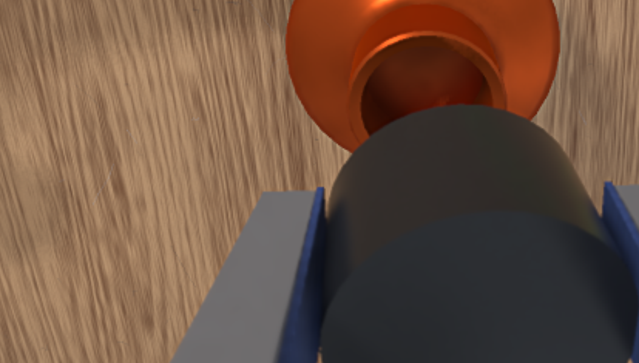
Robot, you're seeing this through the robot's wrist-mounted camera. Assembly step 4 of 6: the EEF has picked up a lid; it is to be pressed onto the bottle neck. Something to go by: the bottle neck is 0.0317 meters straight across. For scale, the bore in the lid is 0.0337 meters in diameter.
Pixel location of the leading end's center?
(454, 214)

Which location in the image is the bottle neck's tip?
(426, 108)

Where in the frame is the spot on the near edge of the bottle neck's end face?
(419, 35)

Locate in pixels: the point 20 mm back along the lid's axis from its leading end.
(478, 325)

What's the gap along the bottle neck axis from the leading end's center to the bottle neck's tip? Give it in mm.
33.0 mm

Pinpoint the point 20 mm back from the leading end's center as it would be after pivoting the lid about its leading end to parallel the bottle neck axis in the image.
(466, 317)

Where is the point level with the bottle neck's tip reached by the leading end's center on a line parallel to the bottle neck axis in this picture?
(442, 111)

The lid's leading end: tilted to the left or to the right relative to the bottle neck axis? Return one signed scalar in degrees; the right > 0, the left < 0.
-4

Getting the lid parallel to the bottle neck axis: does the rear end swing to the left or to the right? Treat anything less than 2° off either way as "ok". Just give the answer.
Left

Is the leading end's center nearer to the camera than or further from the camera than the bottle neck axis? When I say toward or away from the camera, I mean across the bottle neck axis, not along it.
Further

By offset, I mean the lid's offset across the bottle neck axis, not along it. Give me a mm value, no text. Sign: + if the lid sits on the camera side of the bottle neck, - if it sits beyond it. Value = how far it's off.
-0.9

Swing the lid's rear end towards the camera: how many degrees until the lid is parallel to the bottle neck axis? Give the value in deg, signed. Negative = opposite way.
+4

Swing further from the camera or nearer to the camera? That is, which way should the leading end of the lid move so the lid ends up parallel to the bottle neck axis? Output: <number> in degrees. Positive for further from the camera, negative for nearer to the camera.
+4

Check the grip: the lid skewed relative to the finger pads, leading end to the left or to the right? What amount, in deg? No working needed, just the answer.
Left, 4°
